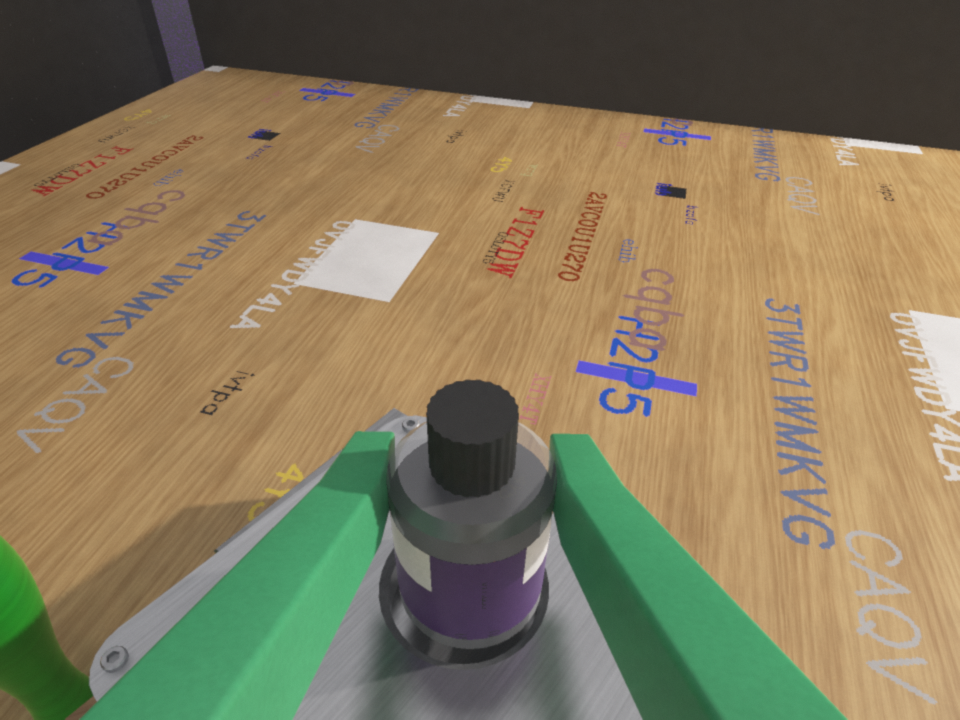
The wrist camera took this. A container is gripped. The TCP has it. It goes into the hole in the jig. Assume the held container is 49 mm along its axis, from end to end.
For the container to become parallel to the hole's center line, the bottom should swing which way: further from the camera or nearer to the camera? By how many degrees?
0 degrees

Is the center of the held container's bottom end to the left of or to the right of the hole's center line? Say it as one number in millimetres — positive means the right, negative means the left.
+1.2

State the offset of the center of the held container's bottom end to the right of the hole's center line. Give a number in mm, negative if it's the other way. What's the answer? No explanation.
+1.2

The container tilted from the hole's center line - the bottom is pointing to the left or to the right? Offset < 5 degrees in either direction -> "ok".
ok

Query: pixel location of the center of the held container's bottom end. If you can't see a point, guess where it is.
[470, 584]

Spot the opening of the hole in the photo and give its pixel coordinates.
[464, 583]

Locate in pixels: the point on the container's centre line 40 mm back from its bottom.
[472, 448]

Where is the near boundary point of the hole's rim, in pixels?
[463, 659]

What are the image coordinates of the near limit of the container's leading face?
[470, 643]

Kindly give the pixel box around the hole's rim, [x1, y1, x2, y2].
[388, 520, 540, 659]

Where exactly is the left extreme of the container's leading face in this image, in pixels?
[410, 584]

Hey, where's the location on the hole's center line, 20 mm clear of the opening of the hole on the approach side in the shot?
[464, 523]

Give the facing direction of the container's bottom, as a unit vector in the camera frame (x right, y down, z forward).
[-0.02, 0.77, 0.64]

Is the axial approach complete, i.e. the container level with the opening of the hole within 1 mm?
Yes

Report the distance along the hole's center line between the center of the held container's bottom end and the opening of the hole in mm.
0.1 mm
